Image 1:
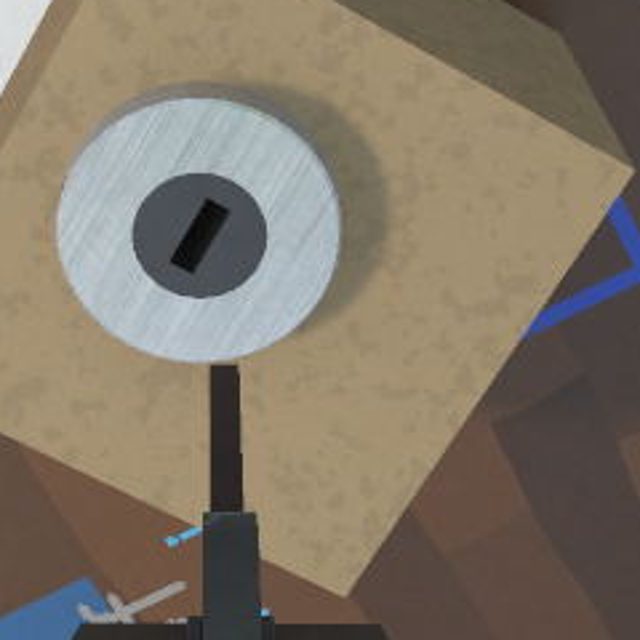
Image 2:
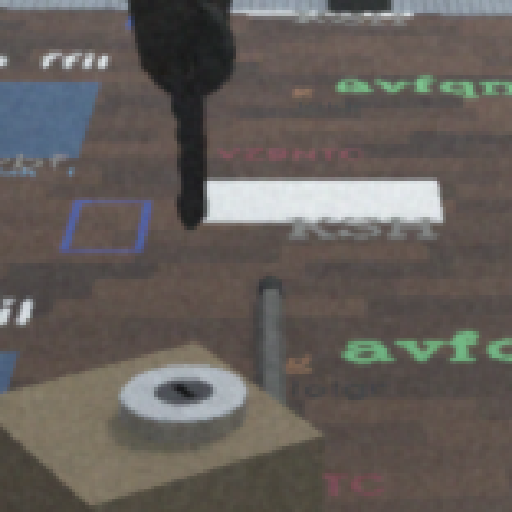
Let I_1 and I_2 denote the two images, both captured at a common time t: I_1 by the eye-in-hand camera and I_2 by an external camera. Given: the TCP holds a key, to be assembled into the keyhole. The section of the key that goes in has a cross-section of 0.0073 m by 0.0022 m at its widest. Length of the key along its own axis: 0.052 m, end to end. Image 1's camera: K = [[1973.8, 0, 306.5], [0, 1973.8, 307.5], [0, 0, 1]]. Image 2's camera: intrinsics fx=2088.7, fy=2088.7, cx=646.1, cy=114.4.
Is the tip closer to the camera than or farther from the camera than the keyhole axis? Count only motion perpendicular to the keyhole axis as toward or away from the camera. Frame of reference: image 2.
Closer

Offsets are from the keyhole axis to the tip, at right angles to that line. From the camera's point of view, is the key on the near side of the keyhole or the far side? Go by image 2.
The near side.

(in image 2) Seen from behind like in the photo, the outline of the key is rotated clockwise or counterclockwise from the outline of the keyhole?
counterclockwise

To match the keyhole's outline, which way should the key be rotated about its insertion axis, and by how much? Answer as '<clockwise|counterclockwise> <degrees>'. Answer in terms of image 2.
clockwise 29

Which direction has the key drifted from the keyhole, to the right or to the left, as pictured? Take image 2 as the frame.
It has drifted to the right.

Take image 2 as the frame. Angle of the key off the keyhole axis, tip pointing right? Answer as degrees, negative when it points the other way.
1
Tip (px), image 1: (223, 388)
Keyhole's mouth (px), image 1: (199, 236)
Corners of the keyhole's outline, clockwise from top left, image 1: (206, 197), (231, 210), (192, 274), (168, 262)
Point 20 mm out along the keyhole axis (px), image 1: (197, 319)
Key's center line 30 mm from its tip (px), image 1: (227, 599)
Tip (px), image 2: (191, 227)
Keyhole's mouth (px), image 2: (184, 391)
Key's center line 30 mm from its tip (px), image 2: (187, 97)
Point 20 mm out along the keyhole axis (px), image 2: (183, 310)
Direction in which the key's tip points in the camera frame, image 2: [-0.05, 0.94, 0.33]
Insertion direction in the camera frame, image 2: [-0.06, 0.94, 0.32]
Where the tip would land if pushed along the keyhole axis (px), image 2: (193, 399)
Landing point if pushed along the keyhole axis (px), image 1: (224, 200)

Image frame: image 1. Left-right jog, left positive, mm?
2.3 mm

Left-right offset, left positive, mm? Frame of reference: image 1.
-2.3 mm
